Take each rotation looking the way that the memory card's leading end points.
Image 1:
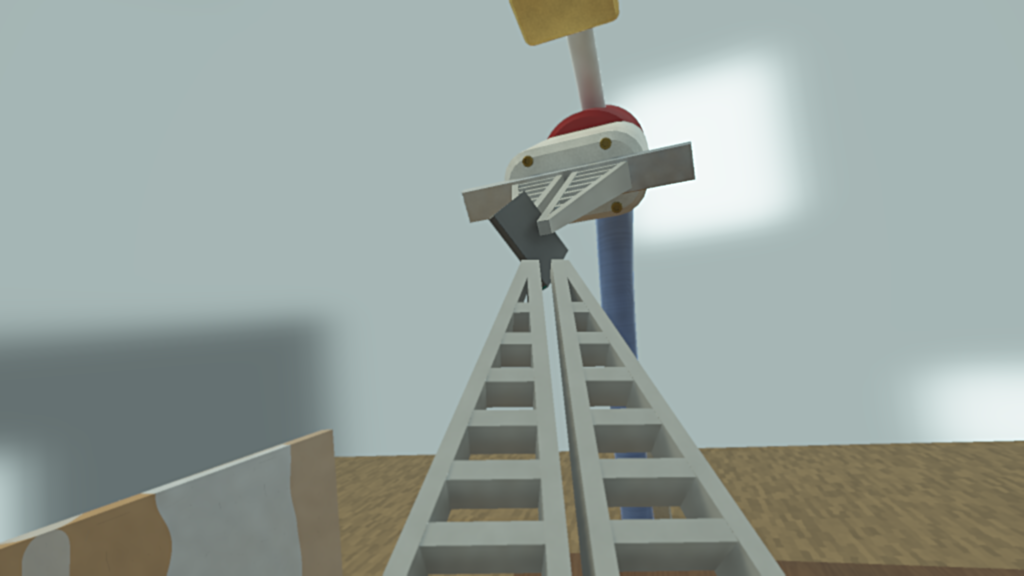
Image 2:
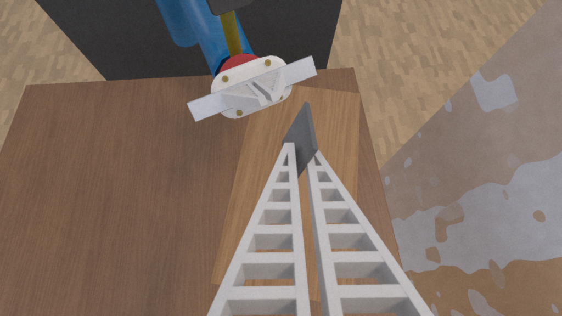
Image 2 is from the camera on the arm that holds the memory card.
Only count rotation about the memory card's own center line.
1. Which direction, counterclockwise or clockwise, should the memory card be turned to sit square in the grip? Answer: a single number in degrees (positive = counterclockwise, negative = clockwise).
24
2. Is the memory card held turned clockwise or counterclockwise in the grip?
clockwise
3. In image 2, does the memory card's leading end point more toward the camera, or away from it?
away
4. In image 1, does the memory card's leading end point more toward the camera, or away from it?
toward
